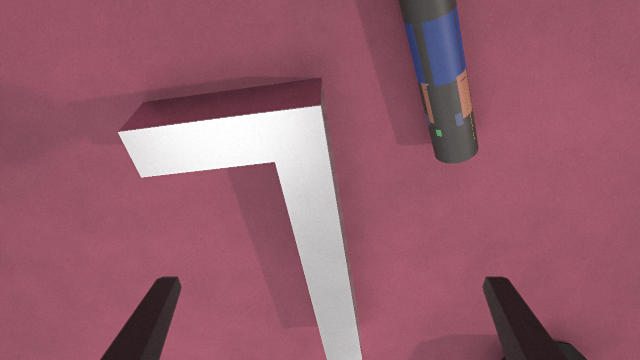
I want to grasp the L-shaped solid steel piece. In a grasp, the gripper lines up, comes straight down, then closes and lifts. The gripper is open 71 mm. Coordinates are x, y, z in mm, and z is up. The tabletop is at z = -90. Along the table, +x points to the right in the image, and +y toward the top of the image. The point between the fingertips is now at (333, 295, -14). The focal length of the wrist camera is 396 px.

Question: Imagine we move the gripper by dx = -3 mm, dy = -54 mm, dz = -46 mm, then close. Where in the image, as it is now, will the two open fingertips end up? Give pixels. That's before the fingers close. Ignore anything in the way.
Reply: (233, 277) and (407, 277)

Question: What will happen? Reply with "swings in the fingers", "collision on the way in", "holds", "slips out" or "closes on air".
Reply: closes on air
